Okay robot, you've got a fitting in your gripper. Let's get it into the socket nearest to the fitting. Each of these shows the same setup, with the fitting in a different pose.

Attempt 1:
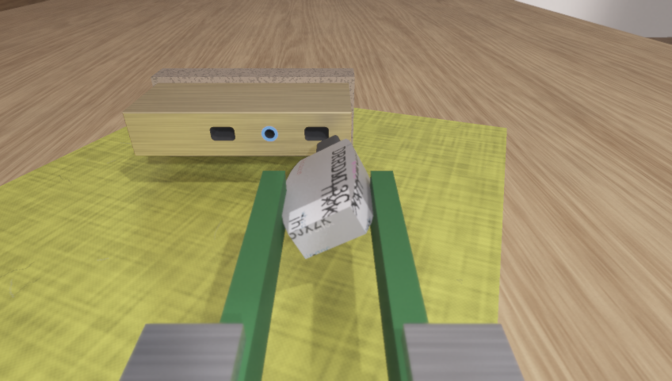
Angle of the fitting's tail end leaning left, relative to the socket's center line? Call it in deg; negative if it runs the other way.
0
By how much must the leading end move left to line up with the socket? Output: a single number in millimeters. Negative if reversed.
5.3
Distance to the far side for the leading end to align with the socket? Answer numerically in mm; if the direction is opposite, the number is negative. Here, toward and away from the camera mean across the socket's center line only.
0.5
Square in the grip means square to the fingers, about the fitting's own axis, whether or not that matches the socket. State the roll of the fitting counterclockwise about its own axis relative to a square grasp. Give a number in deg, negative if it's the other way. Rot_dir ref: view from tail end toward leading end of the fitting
27
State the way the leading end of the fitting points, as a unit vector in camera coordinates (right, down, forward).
[0.00, -0.50, 0.87]

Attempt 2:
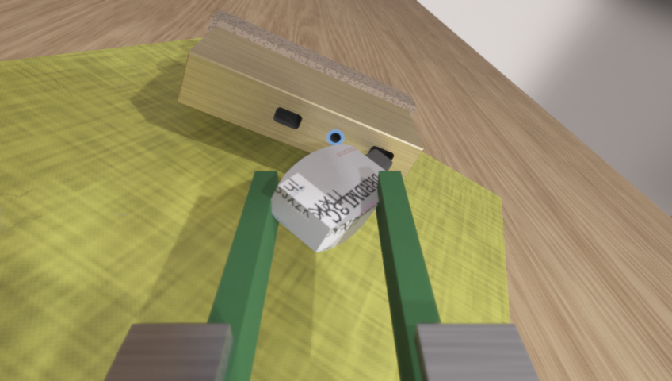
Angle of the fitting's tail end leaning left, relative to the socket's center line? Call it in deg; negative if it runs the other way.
24
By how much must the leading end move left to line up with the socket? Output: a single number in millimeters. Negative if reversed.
-0.1
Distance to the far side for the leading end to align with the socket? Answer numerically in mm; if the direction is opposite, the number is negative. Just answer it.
0.2
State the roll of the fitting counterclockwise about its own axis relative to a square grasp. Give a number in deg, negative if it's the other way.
-30
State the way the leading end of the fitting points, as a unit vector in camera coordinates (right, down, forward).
[0.46, -0.33, 0.82]

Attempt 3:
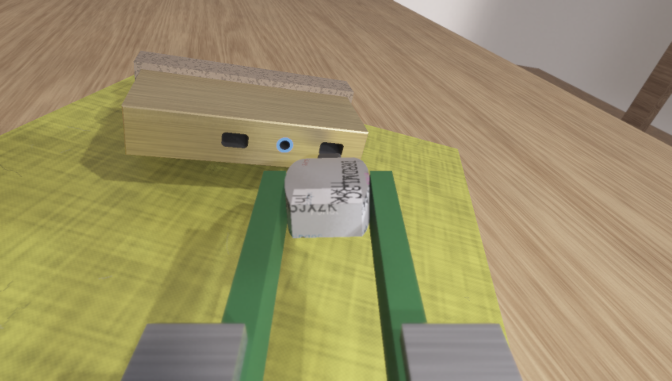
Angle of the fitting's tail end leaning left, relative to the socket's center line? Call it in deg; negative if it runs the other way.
6
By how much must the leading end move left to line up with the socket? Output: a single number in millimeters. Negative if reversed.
-2.2
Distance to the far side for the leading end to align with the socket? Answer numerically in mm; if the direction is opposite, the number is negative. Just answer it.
0.9
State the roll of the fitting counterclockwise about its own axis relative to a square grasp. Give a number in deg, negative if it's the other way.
1
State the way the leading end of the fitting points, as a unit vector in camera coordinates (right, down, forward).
[0.00, -0.34, 0.94]

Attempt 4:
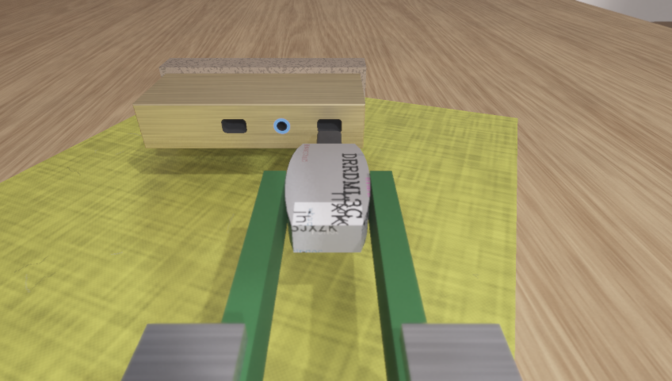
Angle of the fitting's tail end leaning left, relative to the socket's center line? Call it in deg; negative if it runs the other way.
0
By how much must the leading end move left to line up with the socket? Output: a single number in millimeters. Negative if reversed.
0.0
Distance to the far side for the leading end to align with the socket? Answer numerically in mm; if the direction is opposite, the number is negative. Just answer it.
0.0
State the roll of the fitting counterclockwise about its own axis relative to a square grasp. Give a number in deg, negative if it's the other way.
0
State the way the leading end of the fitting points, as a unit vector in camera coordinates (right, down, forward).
[0.00, -0.57, 0.82]

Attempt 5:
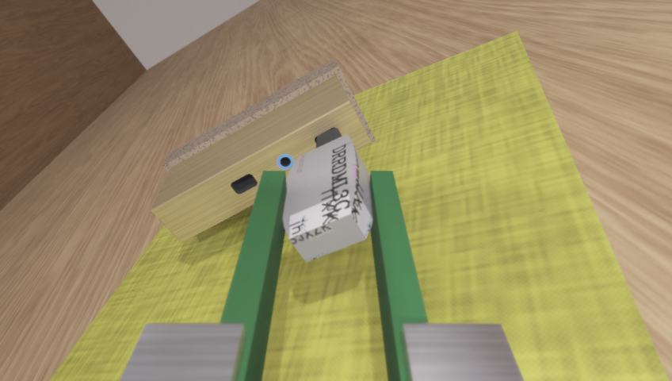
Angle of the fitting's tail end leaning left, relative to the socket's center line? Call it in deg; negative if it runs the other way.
8
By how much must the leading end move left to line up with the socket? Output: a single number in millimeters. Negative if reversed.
0.7
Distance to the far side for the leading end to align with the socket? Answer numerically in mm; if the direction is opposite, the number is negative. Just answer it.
1.3
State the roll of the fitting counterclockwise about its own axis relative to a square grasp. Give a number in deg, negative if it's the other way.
27
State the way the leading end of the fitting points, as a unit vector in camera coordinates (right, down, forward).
[0.00, -0.57, 0.82]

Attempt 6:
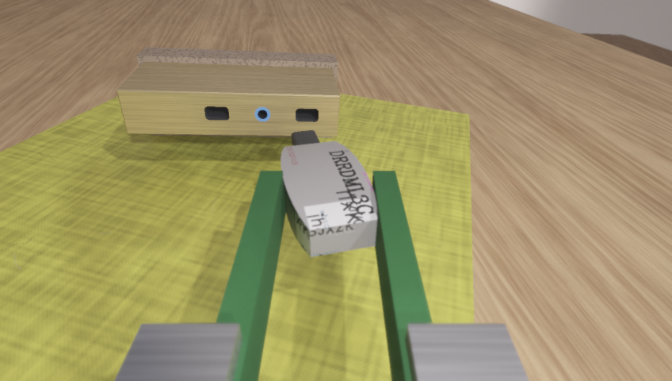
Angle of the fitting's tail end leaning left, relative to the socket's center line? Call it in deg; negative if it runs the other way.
-8
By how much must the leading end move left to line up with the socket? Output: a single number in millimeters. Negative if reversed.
-2.4
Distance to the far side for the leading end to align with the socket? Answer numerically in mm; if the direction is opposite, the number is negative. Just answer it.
2.9
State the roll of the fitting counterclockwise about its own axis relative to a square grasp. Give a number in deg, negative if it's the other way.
0
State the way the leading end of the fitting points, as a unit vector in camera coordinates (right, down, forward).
[-0.24, -0.56, 0.79]

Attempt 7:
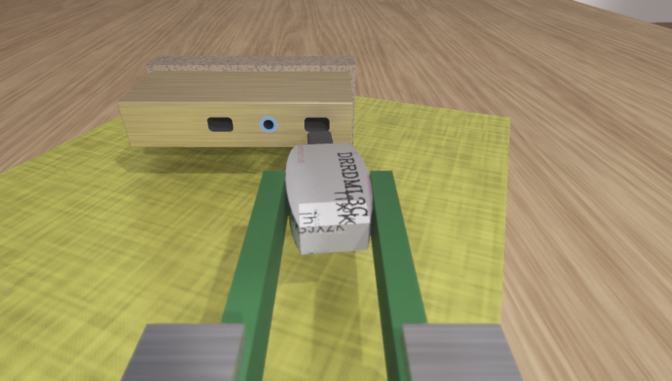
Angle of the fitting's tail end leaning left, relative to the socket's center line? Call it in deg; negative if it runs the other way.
-6
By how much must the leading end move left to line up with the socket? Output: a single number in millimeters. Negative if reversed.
1.3
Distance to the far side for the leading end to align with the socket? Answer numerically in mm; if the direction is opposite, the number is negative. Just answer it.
-1.2
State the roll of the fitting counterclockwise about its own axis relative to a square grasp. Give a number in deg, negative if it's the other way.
0
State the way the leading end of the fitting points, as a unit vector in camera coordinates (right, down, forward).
[-0.10, -0.56, 0.82]

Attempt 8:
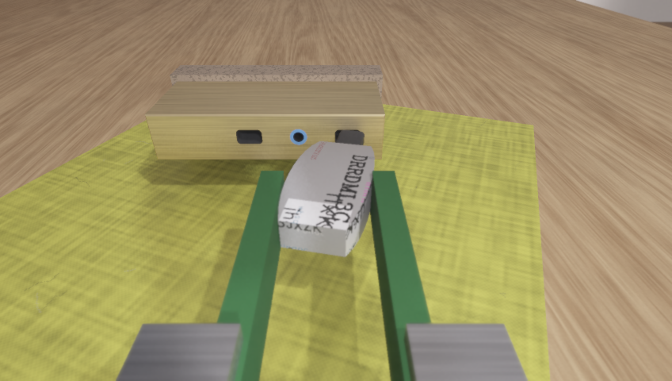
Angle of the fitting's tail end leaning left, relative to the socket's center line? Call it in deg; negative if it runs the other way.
12
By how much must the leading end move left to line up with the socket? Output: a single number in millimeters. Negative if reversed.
1.9
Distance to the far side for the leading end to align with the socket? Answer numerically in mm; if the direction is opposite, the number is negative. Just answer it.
2.0
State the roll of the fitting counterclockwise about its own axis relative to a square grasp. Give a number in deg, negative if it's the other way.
0
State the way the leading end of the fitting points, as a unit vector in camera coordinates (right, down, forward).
[0.21, -0.57, 0.80]
